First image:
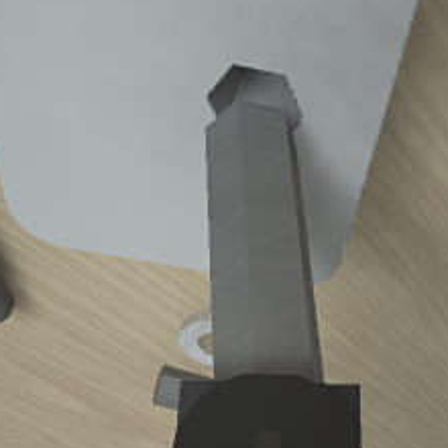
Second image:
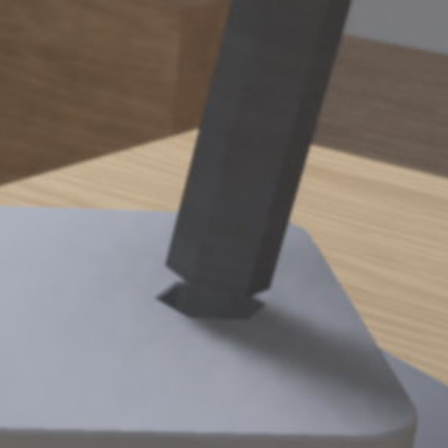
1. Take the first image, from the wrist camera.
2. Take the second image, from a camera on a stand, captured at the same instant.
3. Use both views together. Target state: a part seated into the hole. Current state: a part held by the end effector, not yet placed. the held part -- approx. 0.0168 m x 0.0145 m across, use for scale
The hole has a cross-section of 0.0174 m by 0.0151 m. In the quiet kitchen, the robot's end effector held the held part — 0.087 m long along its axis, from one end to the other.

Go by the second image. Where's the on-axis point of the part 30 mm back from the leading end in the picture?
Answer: (268, 85)

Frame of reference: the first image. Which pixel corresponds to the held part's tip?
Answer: (251, 137)

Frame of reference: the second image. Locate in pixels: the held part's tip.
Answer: (217, 277)

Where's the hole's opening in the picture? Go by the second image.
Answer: (211, 299)

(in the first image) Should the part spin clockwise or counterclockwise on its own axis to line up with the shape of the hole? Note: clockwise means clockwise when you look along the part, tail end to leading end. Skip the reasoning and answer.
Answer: counterclockwise

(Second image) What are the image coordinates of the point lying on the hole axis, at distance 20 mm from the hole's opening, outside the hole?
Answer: (223, 176)

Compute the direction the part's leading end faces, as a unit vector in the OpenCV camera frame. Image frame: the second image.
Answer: [-0.22, 0.88, 0.43]

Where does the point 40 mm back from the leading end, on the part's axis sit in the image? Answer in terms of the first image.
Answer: (265, 316)

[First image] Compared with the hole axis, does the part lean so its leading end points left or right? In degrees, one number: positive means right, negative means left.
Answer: -9

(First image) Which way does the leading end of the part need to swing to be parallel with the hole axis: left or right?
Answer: right

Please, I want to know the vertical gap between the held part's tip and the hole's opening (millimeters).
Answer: 4.7 mm

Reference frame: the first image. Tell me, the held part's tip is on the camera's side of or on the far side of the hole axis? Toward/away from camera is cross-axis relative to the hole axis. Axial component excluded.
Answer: far side

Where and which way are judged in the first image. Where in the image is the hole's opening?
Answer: (255, 108)

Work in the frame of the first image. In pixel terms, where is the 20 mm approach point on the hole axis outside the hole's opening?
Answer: (242, 188)

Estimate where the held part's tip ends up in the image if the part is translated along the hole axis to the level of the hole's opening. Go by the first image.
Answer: (254, 120)

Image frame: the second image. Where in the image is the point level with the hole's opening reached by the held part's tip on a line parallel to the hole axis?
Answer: (214, 305)
